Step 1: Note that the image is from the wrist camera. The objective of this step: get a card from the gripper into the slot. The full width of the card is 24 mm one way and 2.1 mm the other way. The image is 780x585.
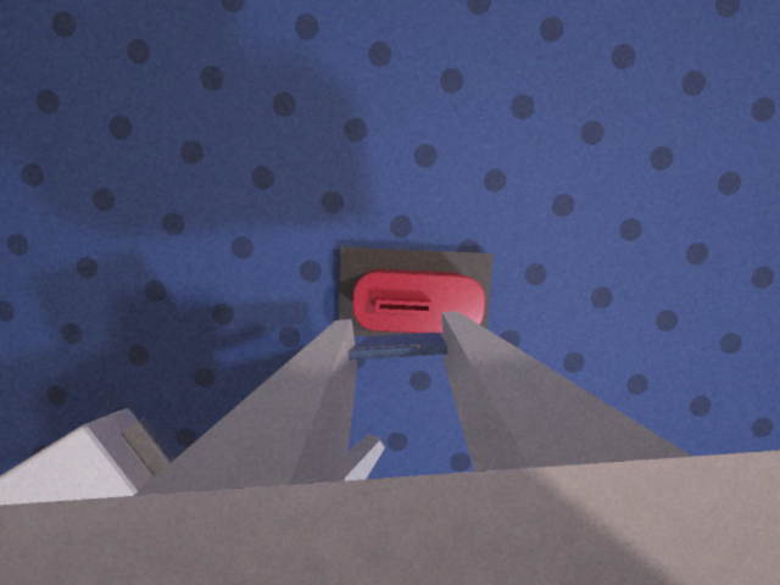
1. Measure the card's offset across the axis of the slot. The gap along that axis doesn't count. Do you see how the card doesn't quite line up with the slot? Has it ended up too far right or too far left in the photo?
It's ended up too far left.

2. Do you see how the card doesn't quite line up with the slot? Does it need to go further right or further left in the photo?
It needs to go further right.

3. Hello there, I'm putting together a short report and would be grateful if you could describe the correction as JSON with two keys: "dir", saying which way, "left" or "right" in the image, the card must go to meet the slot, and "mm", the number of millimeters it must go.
{"dir": "right", "mm": 2}

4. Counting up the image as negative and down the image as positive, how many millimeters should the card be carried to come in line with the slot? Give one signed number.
-1 mm

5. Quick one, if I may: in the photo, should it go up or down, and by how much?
Up, 1 mm

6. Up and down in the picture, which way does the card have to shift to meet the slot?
Up

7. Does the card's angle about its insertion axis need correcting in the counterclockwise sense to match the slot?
No.

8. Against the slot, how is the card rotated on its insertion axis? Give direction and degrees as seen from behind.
Anticlockwise 7.1°

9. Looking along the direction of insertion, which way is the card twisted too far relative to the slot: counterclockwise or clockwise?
counterclockwise

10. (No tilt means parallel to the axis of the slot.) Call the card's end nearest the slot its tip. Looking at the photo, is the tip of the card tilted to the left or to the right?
To the right.

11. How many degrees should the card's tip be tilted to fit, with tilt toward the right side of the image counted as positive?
-4.5°

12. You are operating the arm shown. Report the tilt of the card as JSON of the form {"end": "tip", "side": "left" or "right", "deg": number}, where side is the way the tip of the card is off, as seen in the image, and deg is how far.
{"end": "tip", "side": "right", "deg": 4.5}

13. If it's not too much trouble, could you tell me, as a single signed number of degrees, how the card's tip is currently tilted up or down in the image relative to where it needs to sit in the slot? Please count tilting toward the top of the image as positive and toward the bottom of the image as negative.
-7.8°
